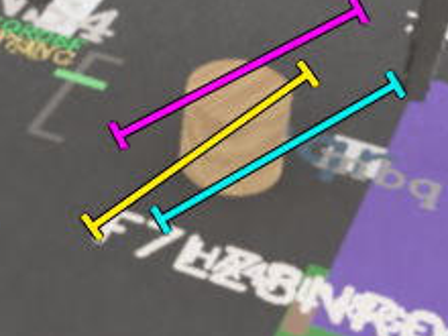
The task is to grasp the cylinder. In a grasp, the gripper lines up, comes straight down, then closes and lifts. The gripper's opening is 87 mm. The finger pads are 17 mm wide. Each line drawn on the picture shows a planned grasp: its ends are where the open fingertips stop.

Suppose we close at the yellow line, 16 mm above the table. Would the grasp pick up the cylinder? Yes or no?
Yes
